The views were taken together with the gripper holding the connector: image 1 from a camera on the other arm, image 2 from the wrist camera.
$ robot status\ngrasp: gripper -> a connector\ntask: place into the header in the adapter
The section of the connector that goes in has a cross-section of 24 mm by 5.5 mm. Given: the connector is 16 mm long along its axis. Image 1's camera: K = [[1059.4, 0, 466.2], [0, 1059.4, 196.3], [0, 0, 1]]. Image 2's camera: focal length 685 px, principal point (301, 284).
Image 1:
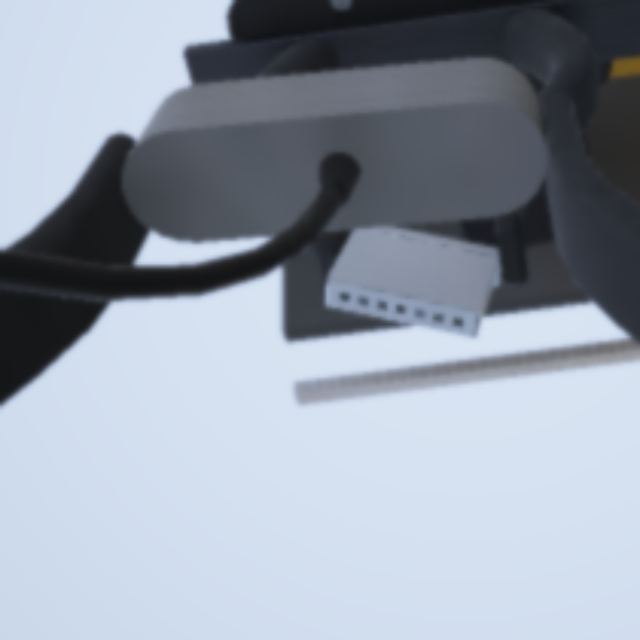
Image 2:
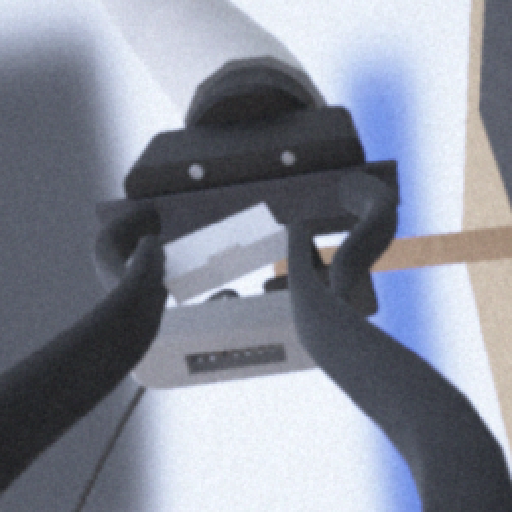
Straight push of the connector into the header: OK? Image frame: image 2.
Not yet. Swing the connector's back end 14 degrees left, pivoting on its leading end. Twist it 11 degrees clockwise, as seen from its back end. Move the connector 8.6 mm right and 32.8 mm away from the camera. Then guide it straight in.

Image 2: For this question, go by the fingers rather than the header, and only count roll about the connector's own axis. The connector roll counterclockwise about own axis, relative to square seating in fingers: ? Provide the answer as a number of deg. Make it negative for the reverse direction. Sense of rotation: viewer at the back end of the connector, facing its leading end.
+13
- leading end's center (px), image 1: (400, 309)
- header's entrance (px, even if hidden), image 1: (350, 117)
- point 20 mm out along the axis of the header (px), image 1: (361, 64)
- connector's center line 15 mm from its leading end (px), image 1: (425, 253)
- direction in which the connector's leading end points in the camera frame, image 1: [-0.22, 0.52, -0.82]
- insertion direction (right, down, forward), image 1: [0.01, 0.47, -0.88]
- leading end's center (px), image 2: (217, 235)
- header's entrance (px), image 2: (235, 358)
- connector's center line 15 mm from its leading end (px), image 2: (229, 264)
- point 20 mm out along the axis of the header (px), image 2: (230, 409)
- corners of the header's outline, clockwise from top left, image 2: (184, 355), (283, 342), (286, 361), (189, 375)
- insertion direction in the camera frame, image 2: [-0.02, -0.45, 0.89]
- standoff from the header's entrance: 3.0 mm
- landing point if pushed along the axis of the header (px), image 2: (218, 229)
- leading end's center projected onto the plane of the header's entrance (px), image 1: (400, 321)

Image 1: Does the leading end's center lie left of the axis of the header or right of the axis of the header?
right

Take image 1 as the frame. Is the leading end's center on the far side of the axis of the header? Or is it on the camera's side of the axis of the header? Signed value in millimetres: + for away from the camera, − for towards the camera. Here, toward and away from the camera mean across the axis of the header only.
+32.2

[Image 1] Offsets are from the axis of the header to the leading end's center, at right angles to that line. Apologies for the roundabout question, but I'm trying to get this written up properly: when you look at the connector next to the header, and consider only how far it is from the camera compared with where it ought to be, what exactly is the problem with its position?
It's too far from the camera
